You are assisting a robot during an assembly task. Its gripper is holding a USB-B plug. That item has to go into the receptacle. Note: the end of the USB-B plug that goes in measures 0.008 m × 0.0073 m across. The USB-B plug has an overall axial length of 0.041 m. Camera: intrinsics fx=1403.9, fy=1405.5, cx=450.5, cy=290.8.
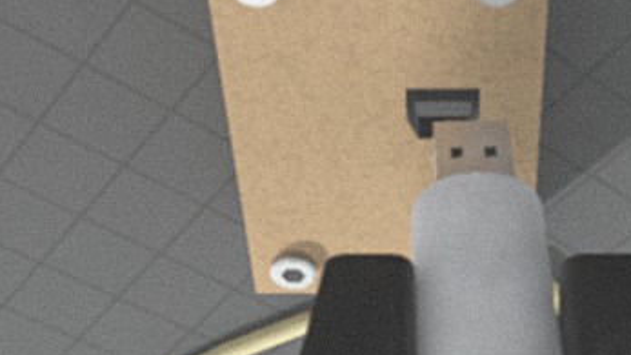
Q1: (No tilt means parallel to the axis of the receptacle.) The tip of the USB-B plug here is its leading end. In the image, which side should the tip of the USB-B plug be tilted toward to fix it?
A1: Right

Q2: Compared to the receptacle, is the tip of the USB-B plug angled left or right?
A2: Left.

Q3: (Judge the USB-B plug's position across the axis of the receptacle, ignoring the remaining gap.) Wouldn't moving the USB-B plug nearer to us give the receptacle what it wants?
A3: No

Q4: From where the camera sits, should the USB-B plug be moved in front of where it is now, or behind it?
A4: behind

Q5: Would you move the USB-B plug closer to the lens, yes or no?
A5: No

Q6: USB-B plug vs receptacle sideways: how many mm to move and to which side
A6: 3.1 mm, left

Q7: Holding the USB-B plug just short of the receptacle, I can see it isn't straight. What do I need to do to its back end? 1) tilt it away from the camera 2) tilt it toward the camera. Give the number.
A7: 1
